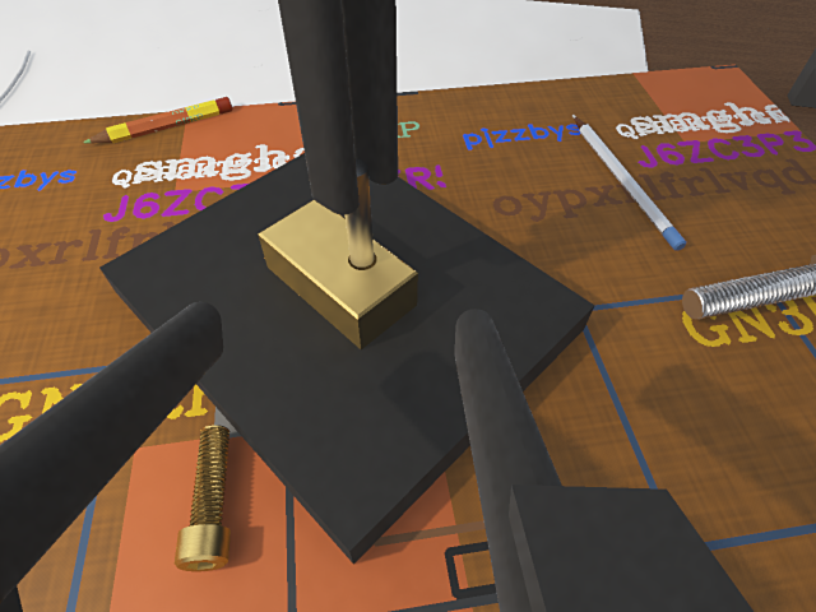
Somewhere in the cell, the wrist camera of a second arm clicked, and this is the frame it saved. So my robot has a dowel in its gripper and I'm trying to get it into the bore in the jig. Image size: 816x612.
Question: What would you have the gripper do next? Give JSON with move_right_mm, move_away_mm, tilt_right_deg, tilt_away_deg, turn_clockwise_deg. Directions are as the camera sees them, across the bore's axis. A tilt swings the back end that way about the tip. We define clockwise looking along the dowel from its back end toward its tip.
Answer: {"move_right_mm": 0.1, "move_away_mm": -0.5, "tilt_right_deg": 0, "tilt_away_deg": 0, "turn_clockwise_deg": 0}
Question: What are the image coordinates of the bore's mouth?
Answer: (362, 259)
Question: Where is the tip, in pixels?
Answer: (362, 258)
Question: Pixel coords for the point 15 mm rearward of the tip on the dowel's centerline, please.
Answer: (359, 234)
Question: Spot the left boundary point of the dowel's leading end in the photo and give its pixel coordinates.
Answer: (350, 259)
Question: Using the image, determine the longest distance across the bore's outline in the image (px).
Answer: 29
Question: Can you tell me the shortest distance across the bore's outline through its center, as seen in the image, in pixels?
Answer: 21
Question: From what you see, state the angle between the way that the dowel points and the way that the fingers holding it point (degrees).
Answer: 0
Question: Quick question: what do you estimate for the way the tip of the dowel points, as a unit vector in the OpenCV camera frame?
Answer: [0.00, 0.61, 0.80]
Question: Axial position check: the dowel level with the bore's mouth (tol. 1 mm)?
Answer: Yes
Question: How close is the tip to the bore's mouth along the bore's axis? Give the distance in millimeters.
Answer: 0.2 mm
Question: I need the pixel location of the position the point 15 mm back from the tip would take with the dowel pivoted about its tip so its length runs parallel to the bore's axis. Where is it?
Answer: (359, 234)
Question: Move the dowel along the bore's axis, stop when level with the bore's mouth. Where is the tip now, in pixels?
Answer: (362, 258)
